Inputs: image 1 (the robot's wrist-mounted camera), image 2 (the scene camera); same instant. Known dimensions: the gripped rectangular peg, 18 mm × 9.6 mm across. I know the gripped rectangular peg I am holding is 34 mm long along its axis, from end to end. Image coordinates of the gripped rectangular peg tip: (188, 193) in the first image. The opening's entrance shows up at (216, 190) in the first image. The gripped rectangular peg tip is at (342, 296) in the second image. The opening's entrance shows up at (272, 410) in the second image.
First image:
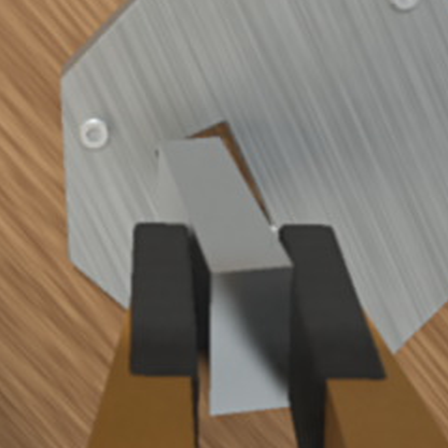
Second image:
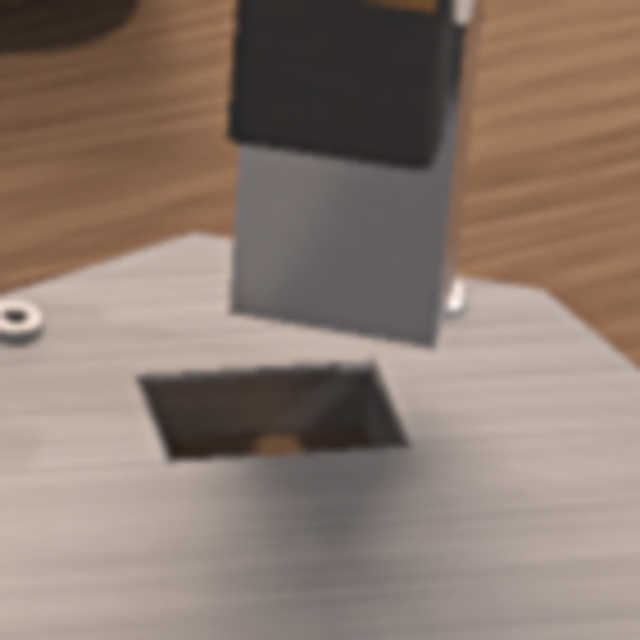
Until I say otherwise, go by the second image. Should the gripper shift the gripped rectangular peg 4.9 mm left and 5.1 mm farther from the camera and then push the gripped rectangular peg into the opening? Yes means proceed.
No. That move goes the wrong way. Tilt the gripped rectangular peg's back end 6° farther from the camera, pivoting on its tip. Turn it 24° counterclockwise, as seen from its back end. Shift the gripped rectangular peg 4.9 mm left and 5.1 mm closer to the camera. Then push it straight in.
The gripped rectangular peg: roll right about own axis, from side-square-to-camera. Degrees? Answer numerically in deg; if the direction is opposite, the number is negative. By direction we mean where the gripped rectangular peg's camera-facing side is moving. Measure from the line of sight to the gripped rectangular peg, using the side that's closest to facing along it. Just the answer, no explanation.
-8
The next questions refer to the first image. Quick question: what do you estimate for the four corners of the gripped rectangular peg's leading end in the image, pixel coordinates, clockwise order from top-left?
(158, 141), (219, 137), (218, 245), (158, 250)
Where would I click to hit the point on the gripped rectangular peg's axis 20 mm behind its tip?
(220, 269)
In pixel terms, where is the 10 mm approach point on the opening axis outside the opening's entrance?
(225, 222)
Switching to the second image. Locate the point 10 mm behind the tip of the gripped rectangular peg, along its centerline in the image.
(350, 204)
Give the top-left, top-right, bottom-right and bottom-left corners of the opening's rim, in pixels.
(140, 377), (371, 362), (405, 444), (171, 459)
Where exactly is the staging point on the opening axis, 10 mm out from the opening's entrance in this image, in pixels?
(282, 312)
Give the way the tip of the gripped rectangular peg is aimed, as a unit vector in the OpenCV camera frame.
[-0.04, 0.69, 0.72]
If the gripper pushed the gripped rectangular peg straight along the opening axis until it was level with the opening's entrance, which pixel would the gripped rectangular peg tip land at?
(332, 383)
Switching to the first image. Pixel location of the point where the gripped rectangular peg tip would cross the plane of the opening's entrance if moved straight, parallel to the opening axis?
(182, 167)
